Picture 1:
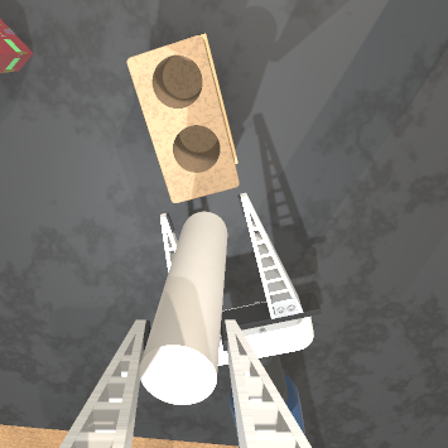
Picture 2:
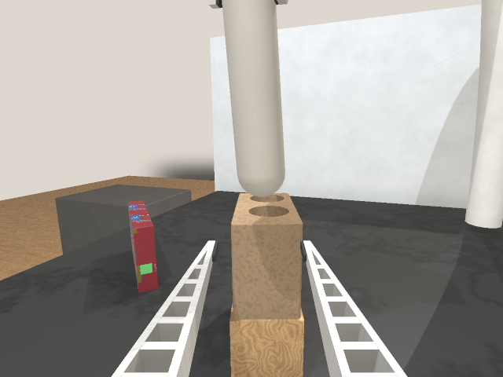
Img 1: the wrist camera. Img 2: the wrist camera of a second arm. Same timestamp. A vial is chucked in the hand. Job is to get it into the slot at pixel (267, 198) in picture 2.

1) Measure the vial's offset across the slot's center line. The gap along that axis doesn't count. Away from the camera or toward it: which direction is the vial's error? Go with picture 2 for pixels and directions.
Toward the camera.
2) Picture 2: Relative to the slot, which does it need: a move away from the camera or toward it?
away
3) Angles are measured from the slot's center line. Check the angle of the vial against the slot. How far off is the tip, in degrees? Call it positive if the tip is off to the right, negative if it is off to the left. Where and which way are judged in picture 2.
+4°
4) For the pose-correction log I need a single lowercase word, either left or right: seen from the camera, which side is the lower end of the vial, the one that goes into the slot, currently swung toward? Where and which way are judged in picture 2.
right
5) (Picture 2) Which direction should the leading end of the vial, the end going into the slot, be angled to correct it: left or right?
left
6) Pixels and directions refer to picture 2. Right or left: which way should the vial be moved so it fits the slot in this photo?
right
